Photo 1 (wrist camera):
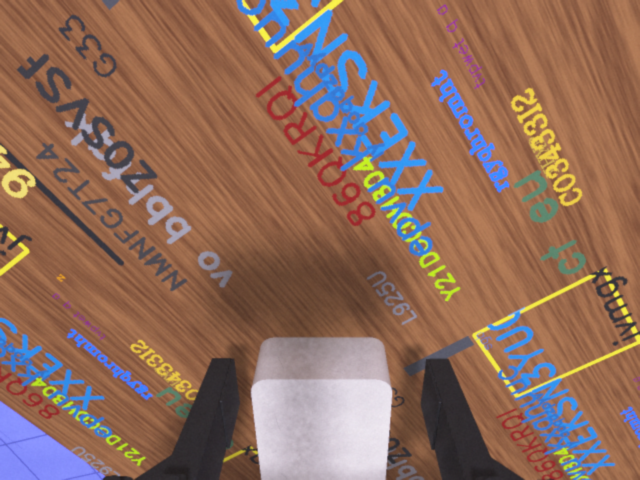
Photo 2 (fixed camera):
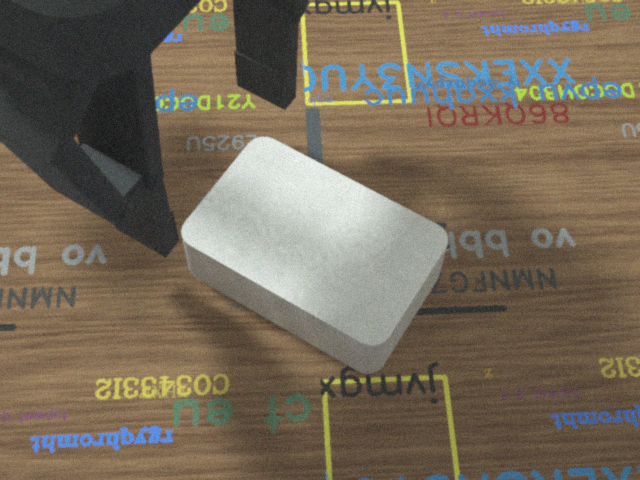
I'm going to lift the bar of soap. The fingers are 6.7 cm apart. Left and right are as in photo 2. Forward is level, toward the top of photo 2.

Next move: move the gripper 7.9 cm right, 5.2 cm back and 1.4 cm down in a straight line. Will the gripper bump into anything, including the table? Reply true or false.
false
